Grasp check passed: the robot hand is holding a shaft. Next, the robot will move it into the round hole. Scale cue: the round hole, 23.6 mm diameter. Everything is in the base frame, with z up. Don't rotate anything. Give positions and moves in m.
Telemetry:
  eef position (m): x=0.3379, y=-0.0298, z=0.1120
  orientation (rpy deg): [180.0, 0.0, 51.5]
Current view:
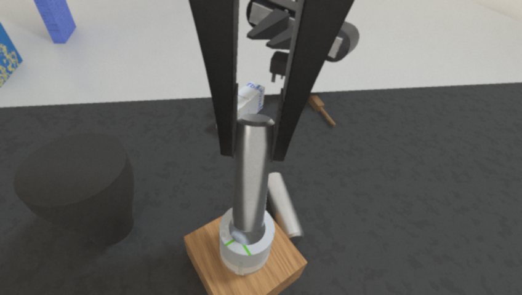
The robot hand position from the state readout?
x=0.3379, y=-0.0298, z=0.1120
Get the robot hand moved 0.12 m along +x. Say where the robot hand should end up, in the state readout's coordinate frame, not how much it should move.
x=0.4579, y=-0.0298, z=0.1120
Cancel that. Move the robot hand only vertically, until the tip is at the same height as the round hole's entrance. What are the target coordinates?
x=0.3379, y=-0.0298, z=0.1064
